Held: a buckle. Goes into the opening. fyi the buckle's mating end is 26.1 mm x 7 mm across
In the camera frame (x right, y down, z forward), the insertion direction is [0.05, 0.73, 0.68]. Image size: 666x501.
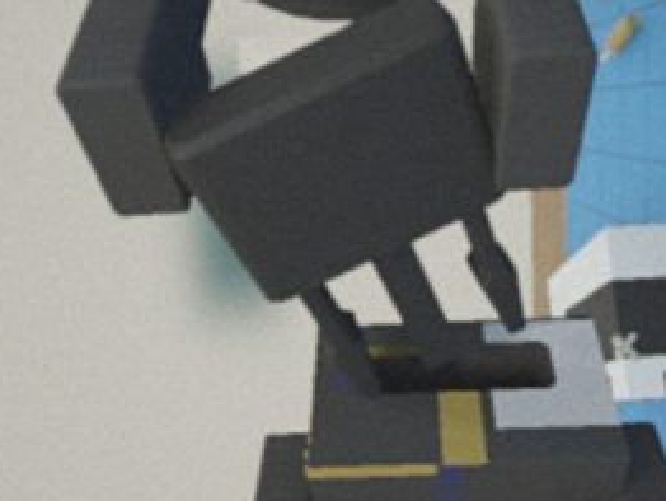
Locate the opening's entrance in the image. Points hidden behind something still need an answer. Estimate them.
(453, 367)

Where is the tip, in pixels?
(438, 346)

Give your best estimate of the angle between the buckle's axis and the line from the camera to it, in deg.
41

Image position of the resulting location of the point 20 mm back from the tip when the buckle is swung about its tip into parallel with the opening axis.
(438, 236)

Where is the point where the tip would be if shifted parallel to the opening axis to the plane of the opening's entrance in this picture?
(438, 363)

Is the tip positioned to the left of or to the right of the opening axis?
left

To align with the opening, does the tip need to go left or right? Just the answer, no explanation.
right

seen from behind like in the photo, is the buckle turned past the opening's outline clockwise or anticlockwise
anticlockwise

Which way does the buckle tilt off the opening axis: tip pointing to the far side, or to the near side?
far side

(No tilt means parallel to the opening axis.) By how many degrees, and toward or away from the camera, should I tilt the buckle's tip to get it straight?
2 degrees, toward the camera.

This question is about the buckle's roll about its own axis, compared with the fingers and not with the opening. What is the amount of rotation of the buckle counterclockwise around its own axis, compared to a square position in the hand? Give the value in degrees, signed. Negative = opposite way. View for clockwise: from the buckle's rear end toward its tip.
14

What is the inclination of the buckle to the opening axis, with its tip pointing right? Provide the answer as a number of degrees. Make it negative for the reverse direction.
17
